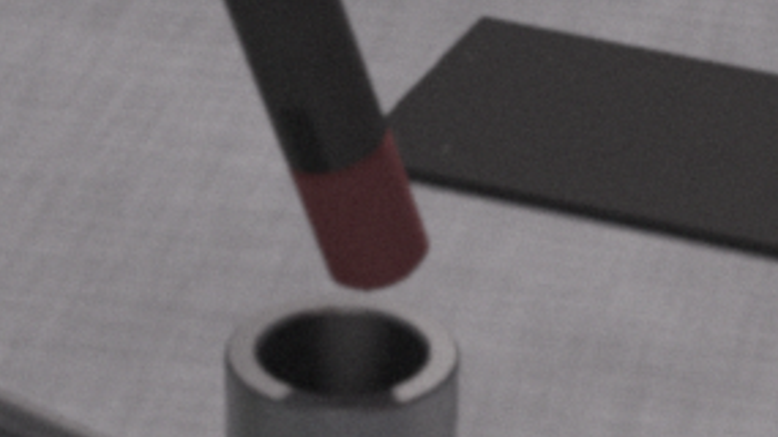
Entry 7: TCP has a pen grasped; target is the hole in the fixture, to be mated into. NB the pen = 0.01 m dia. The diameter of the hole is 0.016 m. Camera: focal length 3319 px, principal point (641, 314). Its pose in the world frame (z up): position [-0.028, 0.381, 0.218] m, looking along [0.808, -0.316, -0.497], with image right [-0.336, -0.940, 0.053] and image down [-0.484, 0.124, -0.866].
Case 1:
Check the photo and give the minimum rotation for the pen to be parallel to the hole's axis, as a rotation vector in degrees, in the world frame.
[19, 1, 0]

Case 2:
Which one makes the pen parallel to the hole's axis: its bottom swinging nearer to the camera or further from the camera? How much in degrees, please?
Nearer, 6°

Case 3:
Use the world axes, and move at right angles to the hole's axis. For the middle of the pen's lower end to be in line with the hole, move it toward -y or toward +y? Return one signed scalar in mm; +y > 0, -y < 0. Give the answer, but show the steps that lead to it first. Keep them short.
Move to the right ≈ -3.6 mm, along [-0.27, -0.96, 0.00]
Move further from the camera ≈ -0.8 mm, along [0.96, -0.27, 0.00]
y: -3.6 × -0.96 + -0.8 × -0.27 = 3.7 mm
Answer: +3.7

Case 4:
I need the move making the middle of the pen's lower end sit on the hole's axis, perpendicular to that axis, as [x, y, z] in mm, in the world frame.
[0.2, 3.7, 0.0]

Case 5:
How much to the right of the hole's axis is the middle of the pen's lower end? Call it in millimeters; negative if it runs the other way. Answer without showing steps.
+3.6

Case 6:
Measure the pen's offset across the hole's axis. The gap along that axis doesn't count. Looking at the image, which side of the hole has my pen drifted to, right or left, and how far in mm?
Right, 3.6 mm

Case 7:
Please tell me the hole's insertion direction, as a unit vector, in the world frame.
[0.00, 0.00, -1.00]

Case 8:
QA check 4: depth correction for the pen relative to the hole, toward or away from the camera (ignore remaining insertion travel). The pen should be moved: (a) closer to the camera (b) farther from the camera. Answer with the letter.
a

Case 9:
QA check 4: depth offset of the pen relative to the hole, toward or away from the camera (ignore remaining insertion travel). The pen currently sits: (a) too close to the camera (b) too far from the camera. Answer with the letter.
b

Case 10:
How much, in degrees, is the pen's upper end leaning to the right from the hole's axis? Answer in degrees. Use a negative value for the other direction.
-18

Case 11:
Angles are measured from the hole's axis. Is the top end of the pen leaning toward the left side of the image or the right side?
Left side
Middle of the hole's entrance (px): (342, 350)
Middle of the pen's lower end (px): (382, 264)
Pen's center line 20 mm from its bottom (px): (317, 91)
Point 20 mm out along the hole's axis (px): (344, 162)
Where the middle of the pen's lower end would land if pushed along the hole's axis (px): (380, 346)
